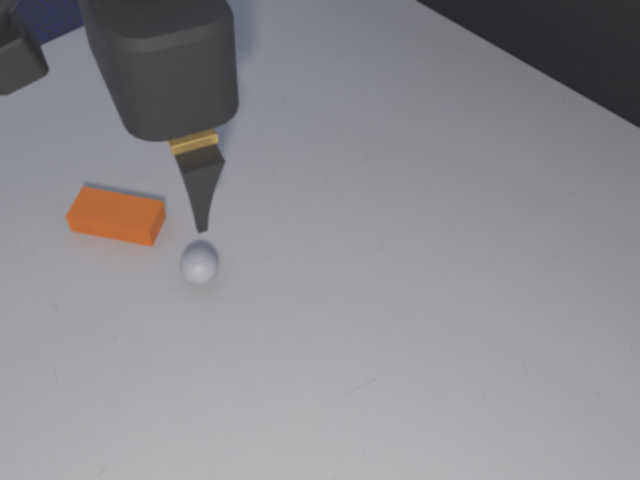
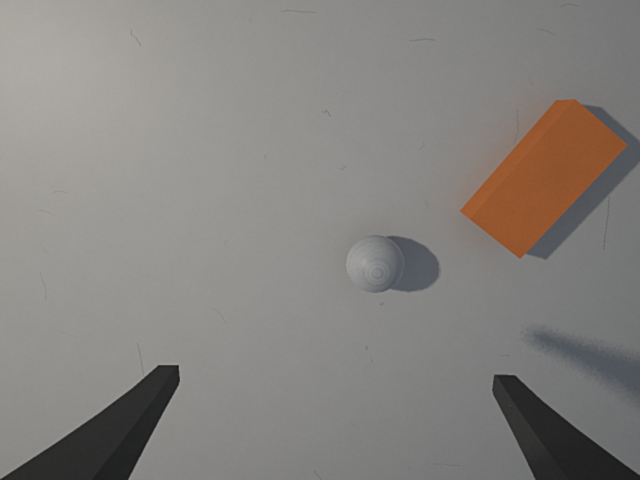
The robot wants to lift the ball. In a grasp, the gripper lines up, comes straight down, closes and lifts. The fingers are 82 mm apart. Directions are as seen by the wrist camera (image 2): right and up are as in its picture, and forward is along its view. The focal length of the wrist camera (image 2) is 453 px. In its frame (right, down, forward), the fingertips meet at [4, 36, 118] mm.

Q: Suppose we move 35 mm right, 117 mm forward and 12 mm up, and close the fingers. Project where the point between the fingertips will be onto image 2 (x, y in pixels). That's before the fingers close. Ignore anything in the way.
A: [394, 285]

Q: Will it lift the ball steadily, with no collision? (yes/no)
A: no

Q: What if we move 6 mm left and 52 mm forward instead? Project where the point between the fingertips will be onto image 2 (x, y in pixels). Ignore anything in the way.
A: [313, 335]

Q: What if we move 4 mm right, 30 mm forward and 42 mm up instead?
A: [343, 220]

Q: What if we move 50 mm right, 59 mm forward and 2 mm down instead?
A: [458, 336]

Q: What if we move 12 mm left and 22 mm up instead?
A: [289, 291]
